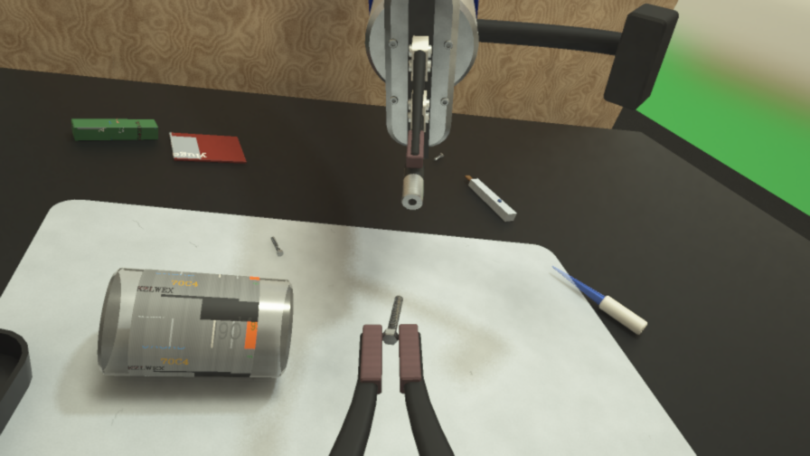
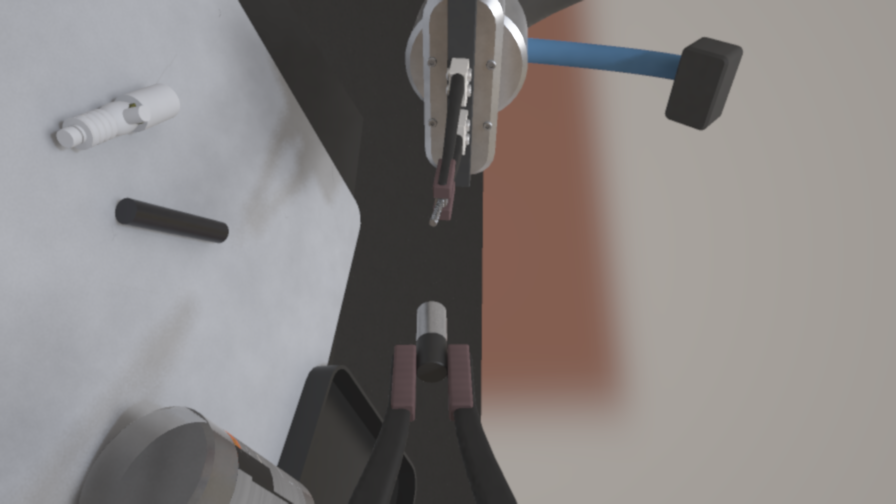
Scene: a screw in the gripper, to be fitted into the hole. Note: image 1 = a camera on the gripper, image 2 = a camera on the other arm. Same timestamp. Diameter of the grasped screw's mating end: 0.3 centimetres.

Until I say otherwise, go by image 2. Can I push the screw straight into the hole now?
Not yet. Swing the screw's rear end 11° left and 6° closer to the camera, pivoting on its tip. Move the screw 1 mm left and 3 mm closer to the camera. Then push it straight in.
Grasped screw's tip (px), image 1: (399, 298)
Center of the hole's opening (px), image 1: (412, 202)
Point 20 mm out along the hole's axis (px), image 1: (410, 236)
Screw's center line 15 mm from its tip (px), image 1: (391, 329)
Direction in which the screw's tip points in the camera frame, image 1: [0.13, -0.53, 0.84]
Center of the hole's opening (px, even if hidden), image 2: (431, 311)
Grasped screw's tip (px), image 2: (432, 223)
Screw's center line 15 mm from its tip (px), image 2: (439, 204)
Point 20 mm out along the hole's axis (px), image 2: (431, 269)
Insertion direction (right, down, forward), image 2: [0.03, 0.61, -0.79]
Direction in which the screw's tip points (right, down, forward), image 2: [-0.15, 0.52, -0.84]
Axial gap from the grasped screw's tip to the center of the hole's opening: 51 mm
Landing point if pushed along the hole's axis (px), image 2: (433, 317)
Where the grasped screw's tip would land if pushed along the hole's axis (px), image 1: (405, 200)

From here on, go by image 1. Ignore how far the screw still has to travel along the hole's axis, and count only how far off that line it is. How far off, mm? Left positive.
3 mm

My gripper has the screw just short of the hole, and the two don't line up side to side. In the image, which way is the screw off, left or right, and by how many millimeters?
Left, 3 mm
